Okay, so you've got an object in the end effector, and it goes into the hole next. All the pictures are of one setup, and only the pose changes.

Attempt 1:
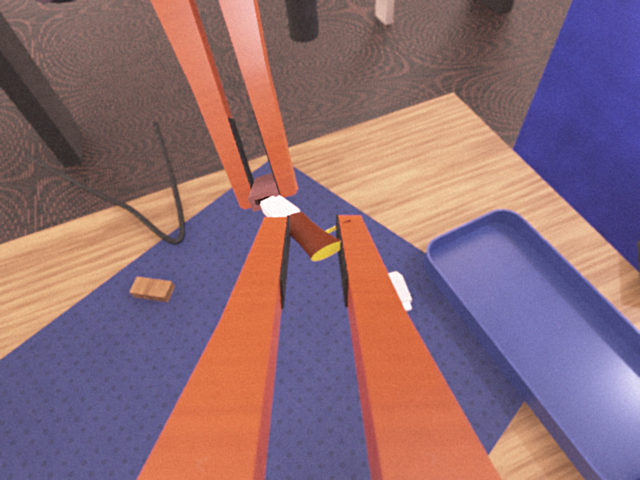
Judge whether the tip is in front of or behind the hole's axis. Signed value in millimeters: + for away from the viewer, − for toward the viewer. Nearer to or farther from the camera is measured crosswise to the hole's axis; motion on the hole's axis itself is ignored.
-1.5
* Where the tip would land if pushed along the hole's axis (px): (268, 198)
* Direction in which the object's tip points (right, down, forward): [-0.38, -0.31, 0.87]

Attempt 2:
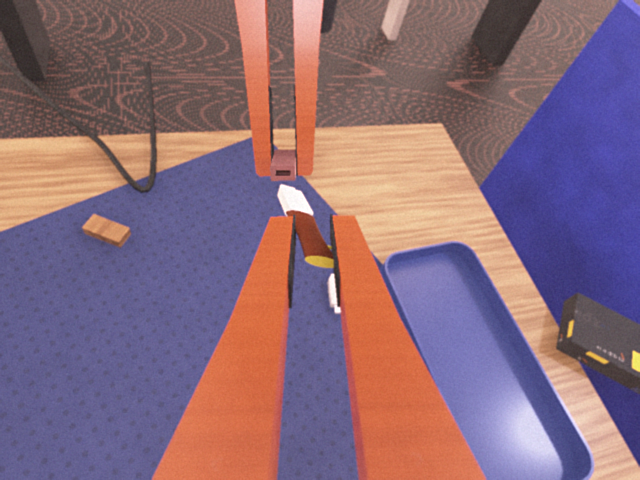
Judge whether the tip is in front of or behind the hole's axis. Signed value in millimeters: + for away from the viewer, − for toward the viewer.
+1.6
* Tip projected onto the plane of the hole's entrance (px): (288, 178)
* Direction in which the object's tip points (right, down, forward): [-0.23, -0.44, 0.87]

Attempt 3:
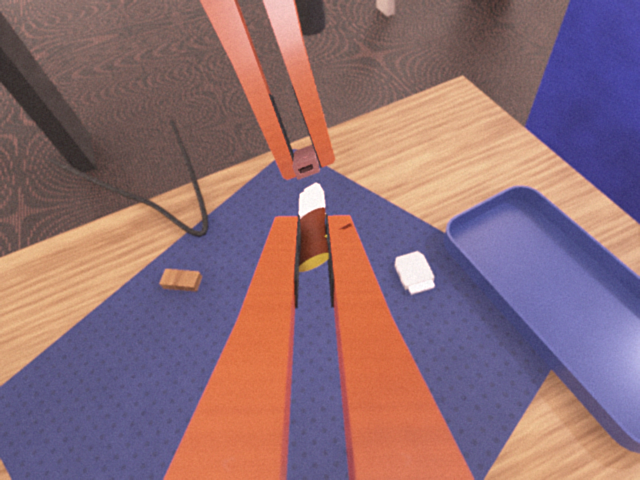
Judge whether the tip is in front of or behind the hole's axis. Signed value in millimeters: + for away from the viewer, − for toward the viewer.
+2.4
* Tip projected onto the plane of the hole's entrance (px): (311, 175)
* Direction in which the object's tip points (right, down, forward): [-0.03, -0.44, 0.90]
